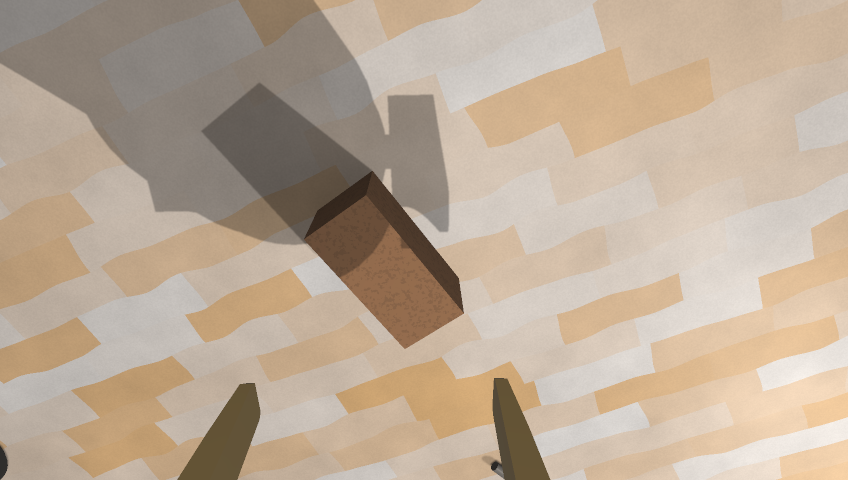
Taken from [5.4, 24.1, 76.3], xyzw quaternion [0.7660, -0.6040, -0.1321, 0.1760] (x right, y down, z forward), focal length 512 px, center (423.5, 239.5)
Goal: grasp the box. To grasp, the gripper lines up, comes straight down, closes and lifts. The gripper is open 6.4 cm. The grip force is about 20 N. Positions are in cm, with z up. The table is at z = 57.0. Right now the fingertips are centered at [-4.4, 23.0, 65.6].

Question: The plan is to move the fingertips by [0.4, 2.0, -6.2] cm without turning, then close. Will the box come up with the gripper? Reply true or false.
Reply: false
